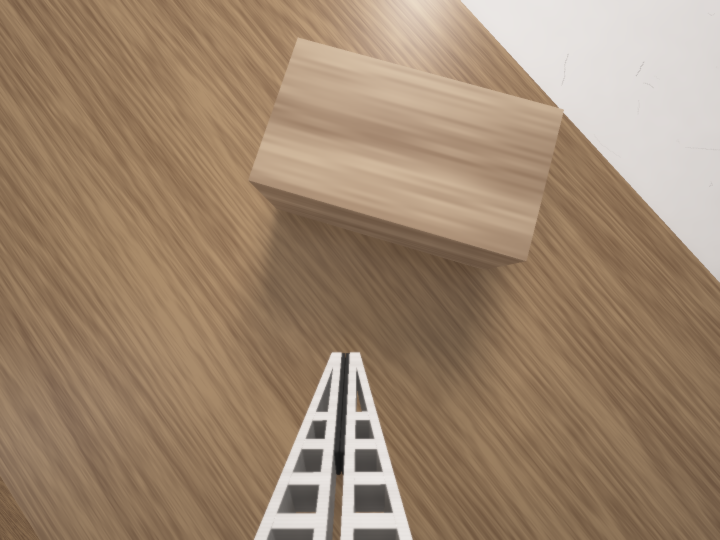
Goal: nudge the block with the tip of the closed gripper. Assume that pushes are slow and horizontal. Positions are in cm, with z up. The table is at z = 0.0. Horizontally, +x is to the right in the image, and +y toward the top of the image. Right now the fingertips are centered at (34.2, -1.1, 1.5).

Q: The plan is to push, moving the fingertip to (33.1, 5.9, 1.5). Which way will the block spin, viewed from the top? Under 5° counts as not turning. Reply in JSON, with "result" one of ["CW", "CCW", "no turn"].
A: {"result": "CW"}

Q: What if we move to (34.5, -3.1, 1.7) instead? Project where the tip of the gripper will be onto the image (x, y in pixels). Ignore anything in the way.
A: (352, 423)
